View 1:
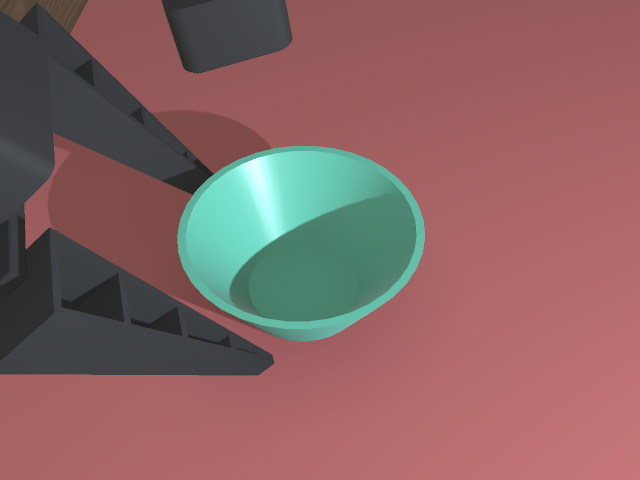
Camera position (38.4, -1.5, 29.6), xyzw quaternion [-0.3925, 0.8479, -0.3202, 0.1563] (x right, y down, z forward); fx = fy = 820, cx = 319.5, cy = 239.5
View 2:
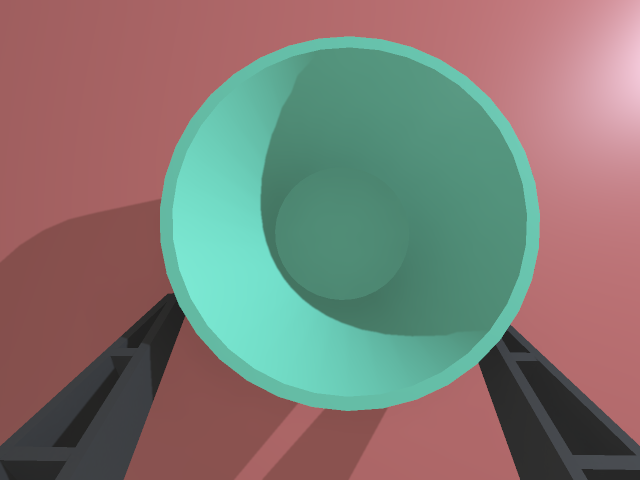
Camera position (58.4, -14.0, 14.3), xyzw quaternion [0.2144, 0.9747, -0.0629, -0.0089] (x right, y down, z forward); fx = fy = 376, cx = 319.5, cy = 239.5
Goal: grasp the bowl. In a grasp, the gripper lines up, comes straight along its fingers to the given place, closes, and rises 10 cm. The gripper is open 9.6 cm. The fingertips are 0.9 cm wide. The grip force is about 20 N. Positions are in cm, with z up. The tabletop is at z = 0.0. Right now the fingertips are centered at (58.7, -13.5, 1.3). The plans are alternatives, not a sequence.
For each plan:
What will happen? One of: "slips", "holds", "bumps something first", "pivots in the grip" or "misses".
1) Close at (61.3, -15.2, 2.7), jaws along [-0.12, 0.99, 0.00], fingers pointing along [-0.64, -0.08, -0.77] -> slips
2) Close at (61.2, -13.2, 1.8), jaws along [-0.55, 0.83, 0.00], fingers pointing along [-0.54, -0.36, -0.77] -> misses
